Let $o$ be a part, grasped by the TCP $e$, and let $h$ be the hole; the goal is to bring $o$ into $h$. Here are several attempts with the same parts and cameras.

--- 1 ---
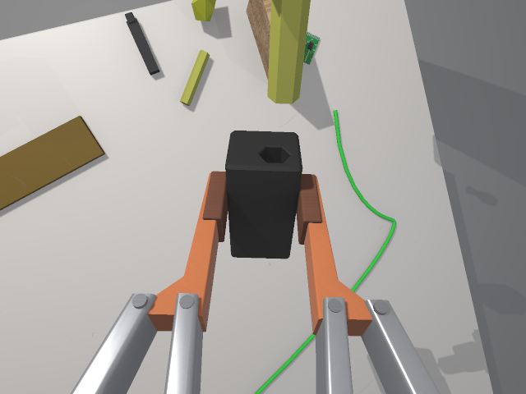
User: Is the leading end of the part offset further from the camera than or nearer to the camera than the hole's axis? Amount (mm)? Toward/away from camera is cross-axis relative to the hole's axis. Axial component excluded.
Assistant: Further, 4.3 mm
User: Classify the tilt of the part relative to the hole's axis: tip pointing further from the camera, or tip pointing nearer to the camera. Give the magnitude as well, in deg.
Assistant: 0°
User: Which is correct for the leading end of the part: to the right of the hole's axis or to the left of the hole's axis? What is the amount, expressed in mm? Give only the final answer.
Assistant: Right, 1.9 mm
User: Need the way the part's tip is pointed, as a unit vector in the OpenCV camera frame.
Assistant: [-0.03, 0.73, 0.68]

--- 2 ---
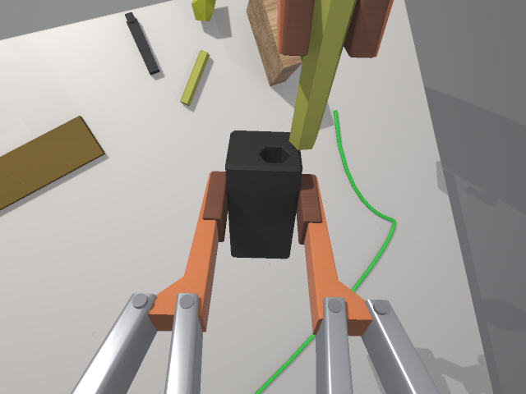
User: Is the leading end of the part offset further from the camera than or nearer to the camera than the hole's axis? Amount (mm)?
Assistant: Further, 8.8 mm
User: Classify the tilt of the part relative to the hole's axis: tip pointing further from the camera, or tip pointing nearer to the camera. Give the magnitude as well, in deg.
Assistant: Further, 19°
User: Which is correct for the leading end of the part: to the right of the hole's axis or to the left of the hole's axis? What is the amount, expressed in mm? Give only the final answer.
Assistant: Right, 11.7 mm
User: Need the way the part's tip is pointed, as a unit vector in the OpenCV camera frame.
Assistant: [-0.03, 0.47, 0.88]

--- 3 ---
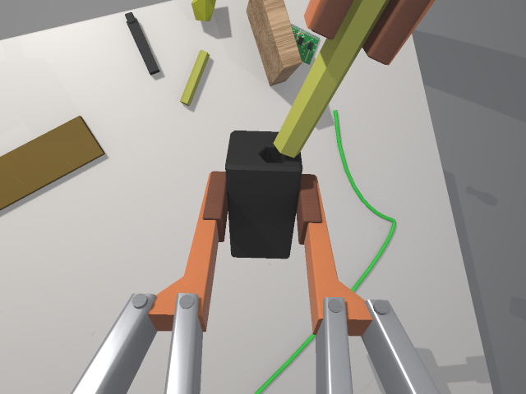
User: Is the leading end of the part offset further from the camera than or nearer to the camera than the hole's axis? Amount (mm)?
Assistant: Further, 0.5 mm
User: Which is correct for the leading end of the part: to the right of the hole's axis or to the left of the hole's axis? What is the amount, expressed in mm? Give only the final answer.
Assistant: Right, 5.0 mm
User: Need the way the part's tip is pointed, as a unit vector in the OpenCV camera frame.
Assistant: [-0.37, 0.67, 0.64]

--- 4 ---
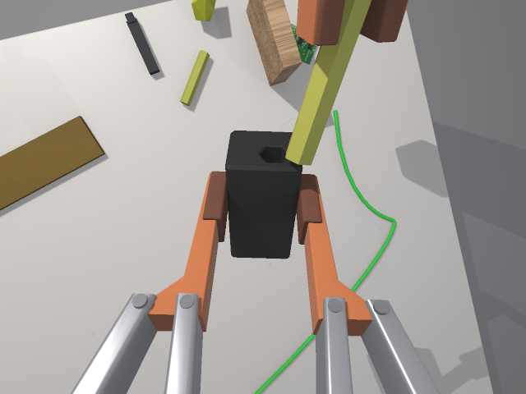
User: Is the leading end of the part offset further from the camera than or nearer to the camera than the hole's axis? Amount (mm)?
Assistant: Nearer, 5.5 mm
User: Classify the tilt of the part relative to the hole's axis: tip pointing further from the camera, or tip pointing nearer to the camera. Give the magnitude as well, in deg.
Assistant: Nearer, 16°
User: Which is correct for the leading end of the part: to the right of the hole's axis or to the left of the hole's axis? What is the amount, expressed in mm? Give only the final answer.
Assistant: Right, 10.3 mm
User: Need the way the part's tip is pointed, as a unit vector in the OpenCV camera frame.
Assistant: [-0.26, 0.85, 0.46]

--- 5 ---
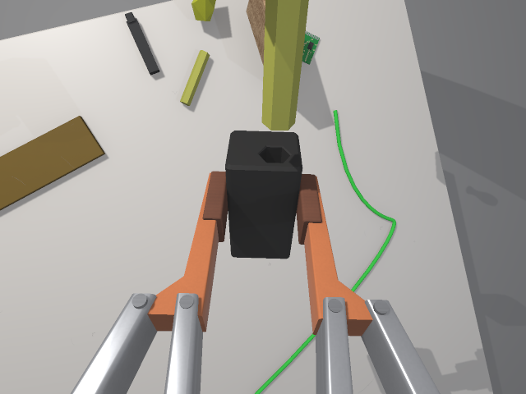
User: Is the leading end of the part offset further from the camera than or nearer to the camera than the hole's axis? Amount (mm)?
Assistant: Nearer, 7.5 mm
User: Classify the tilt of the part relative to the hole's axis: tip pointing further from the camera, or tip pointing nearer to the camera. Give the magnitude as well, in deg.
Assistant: 0°
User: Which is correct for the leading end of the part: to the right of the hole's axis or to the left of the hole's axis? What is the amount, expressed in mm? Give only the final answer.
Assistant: Right, 0.7 mm
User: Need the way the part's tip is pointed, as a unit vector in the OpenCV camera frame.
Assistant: [-0.03, 0.73, 0.68]

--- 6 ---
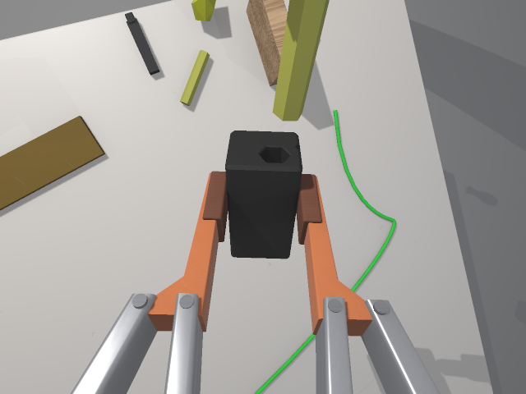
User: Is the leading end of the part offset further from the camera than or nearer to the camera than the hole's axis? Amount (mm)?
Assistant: Further, 4.9 mm
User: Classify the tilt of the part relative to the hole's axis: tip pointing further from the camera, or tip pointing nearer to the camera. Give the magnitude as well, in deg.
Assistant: Further, 8°
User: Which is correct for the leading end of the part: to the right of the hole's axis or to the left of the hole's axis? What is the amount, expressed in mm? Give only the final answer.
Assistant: Right, 4.0 mm
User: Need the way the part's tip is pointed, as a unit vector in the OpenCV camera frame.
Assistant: [-0.10, 0.62, 0.78]

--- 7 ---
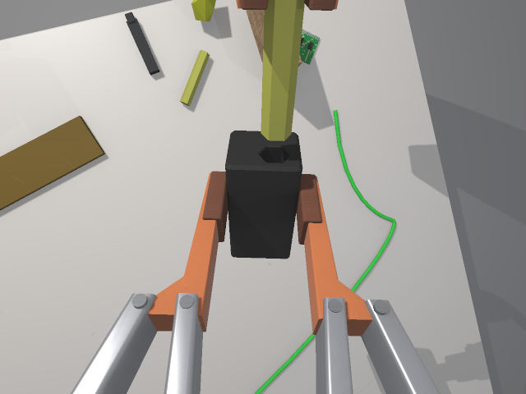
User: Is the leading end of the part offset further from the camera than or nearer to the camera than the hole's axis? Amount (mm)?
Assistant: 0.0 mm
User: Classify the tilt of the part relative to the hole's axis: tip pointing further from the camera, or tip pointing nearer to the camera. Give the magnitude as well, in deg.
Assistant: 0°
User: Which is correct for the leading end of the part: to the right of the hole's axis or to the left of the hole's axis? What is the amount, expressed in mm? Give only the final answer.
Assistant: 0.0 mm
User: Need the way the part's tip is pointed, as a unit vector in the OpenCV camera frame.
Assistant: [-0.03, 0.73, 0.68]

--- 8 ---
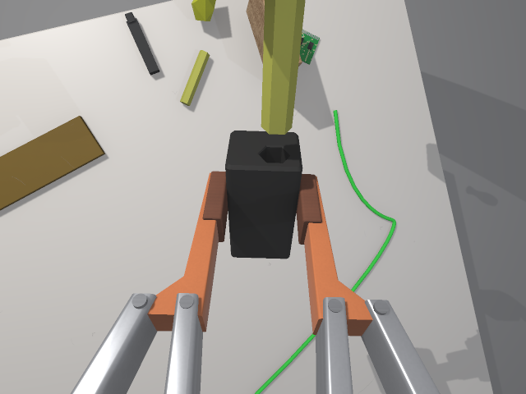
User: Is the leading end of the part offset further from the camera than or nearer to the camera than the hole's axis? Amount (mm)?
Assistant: 0.0 mm
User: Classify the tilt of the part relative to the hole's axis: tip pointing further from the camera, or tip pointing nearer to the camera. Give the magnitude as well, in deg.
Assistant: 0°
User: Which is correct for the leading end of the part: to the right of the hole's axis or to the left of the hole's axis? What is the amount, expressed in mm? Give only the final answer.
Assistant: 0.0 mm
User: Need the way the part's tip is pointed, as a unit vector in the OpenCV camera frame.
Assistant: [-0.03, 0.73, 0.68]
